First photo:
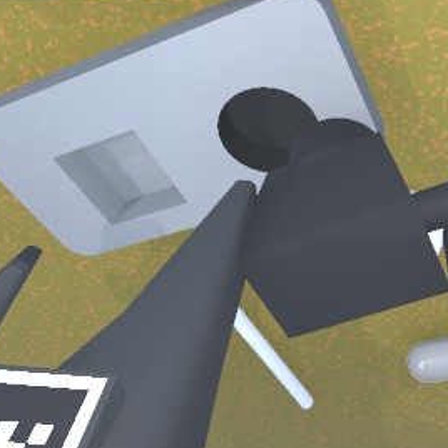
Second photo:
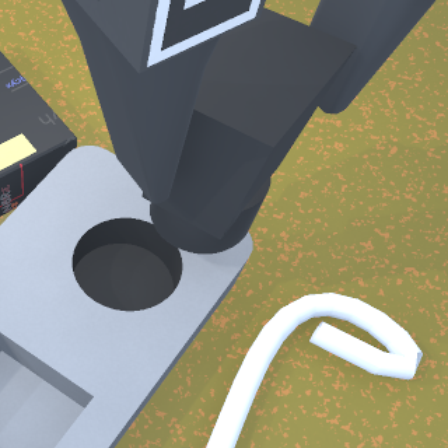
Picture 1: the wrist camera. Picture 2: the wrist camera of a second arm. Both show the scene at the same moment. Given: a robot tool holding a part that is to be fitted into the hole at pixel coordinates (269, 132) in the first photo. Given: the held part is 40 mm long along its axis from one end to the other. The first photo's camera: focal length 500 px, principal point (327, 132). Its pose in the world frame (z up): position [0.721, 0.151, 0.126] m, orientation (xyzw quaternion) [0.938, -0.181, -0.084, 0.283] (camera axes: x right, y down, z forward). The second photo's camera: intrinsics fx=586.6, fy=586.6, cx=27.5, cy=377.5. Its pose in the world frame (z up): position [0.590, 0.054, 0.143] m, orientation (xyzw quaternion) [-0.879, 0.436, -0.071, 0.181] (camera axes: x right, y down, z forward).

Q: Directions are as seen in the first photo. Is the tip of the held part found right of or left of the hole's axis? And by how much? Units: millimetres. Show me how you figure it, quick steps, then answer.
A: Tip at (336, 157), hole at (269, 132)
Gap along the axis ≈ 7.9 mm
Pushed straight in, it lands at (338, 139)
Its miss has a component of 69.3 px right
Scale that way ≈ 3.67 px/mm
Offset = 69.3 / 3.67 = 18.9 mm
Final answer: 18.9 mm right
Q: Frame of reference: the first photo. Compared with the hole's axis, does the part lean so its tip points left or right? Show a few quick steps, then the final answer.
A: Tip at (336, 157)
30 mm back along its center line: (342, 237)
If it were straight, that would be at (331, 243)
The difference has a component of 9.6 px right
At about 4.77 px/mm, that's 9.6 / 4.77 = 2.0 mm
Its tail end leans asin(2.0 / 30) = 4° that way, so its tip points left
Final answer: Left
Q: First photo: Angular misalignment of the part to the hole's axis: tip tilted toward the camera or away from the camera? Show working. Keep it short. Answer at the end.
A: Tip at (336, 157)
30 mm back along its center line: (342, 237)
If it were straight, that would be at (331, 243)
The difference has a component of 7.0 px toward the camera
At about 3.4 px/mm, that's 7.0 / 3.4 = 2.1 mm
Its tail end leans asin(2.1 / 30) = 4° that way, so its tip points away from the camera
Final answer: Away
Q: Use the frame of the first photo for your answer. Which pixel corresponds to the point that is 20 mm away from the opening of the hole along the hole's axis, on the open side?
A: (256, 179)
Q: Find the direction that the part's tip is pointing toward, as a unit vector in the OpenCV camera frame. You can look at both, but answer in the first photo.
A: [-0.02, -0.51, 0.86]
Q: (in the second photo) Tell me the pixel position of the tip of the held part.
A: (198, 216)
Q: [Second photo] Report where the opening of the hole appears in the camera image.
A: (127, 262)
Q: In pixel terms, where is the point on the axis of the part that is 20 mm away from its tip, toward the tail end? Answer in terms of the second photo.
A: (222, 152)
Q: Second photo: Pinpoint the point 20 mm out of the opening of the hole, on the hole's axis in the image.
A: (137, 213)
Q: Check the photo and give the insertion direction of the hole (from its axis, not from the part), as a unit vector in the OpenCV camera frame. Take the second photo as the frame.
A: [0.03, 0.38, 0.92]
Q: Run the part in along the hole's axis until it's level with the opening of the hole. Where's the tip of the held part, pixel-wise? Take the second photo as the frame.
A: (191, 236)
